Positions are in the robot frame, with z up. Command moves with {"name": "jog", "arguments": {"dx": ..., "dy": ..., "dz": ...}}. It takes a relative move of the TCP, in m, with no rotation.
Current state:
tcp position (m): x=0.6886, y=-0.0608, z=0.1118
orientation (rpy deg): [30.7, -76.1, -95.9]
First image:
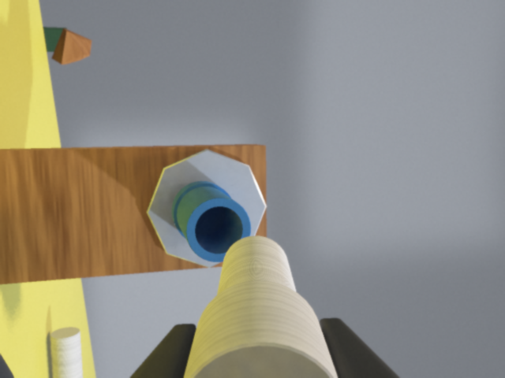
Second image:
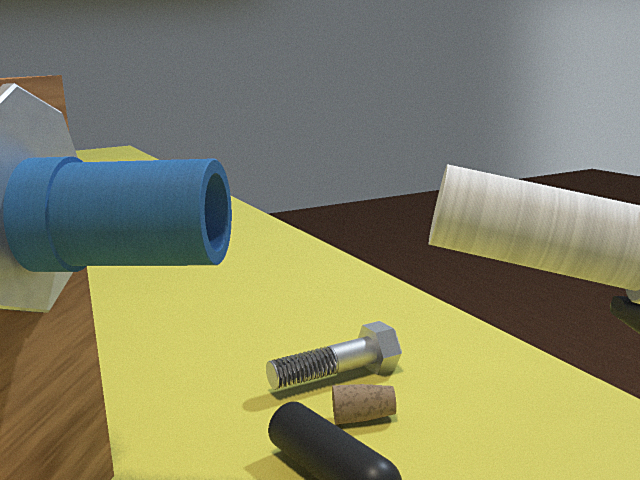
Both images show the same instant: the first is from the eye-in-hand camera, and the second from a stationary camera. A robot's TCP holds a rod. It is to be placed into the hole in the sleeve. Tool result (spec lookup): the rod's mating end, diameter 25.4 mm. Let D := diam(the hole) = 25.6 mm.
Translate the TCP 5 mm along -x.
{"name": "jog", "arguments": {"dx": -0.0050, "dy": 0.0000, "dz": 0.0000}}
